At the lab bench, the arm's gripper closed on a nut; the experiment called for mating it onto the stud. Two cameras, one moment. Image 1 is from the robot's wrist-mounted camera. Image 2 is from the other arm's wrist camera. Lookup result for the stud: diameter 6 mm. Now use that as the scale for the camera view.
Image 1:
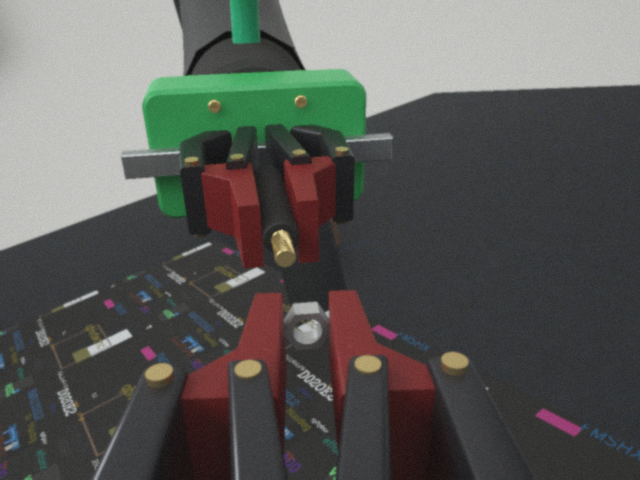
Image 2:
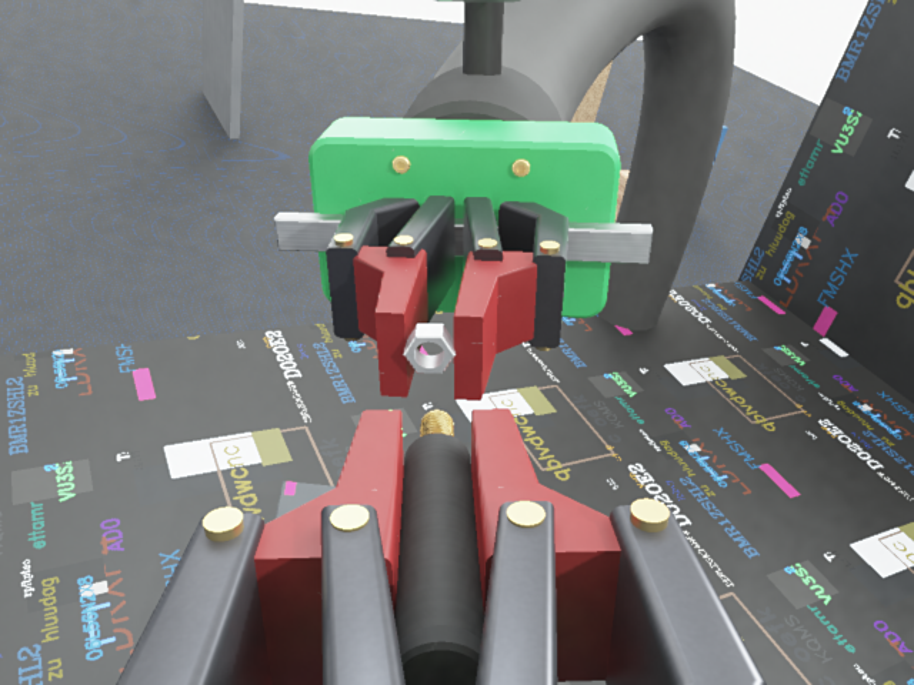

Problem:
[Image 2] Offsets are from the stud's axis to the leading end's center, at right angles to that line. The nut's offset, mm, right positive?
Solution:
-1.4 mm
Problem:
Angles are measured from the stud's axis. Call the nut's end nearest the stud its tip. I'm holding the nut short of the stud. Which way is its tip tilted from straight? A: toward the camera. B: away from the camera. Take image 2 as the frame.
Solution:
B
